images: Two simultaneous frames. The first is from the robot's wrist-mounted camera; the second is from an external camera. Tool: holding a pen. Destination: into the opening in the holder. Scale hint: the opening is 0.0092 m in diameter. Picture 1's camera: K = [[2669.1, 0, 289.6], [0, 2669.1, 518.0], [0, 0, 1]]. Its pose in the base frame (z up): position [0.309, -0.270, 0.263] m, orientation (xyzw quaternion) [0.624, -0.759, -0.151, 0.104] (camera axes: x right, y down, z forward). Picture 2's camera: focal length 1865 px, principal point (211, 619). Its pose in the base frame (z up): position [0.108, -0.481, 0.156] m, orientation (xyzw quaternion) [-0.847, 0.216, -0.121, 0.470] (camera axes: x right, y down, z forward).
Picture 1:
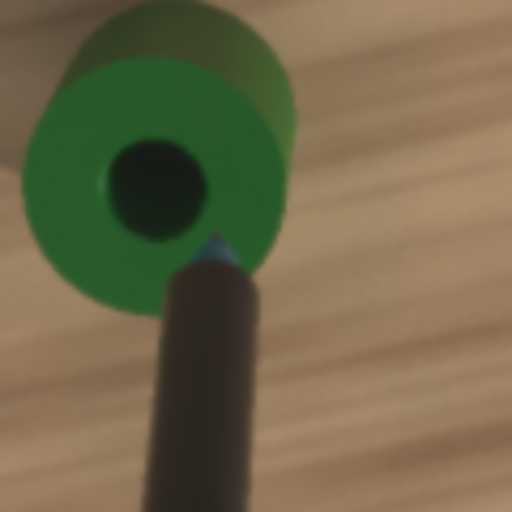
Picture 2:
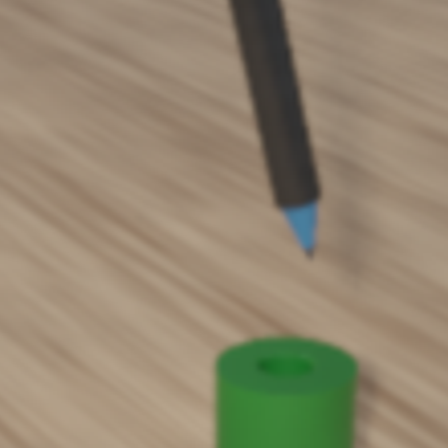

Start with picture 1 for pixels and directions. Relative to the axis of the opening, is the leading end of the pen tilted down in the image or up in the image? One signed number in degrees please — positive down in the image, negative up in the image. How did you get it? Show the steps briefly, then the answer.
Leading end at (216, 236)
30 mm back along its center line: (201, 436)
If it were straight, that would be at (193, 344)
The difference has a component of 95.4 px down in the image
At about 13.13 px/mm, that's 95.4 / 13.13 = 7.3 mm
Its rear end leans asin(7.3 / 30) = 14° that way, so its leading end points up in the image
Final answer: -14
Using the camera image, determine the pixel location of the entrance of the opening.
(153, 189)
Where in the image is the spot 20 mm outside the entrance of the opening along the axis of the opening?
(134, 248)
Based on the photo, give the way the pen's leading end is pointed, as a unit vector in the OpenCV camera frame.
[0.02, -0.57, 0.82]
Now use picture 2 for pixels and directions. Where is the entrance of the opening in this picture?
(286, 364)
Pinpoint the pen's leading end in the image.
(311, 259)
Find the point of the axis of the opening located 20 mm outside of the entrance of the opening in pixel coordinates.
(289, 249)
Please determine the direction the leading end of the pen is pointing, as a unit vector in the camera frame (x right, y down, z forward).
[0.23, 0.78, 0.59]
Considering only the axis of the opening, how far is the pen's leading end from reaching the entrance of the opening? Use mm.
20.6 mm
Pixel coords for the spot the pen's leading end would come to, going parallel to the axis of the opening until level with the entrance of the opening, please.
(307, 380)
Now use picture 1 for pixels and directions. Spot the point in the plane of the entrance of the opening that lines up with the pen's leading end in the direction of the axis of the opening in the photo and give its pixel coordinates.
(230, 176)
